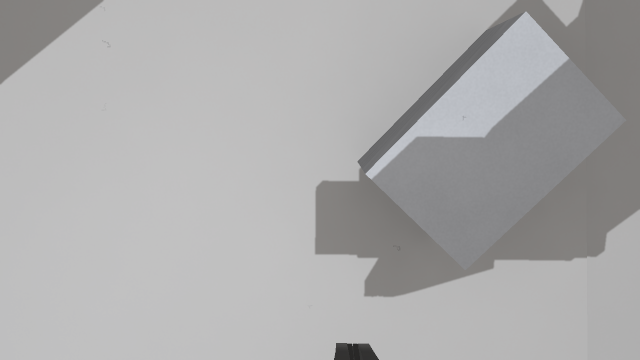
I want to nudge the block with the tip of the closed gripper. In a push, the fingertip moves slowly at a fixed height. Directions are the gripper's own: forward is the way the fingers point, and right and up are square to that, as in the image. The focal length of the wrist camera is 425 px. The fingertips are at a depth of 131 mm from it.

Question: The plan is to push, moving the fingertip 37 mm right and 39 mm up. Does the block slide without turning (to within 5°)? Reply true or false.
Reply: false

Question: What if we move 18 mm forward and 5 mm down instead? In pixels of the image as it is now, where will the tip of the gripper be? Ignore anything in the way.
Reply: (348, 335)
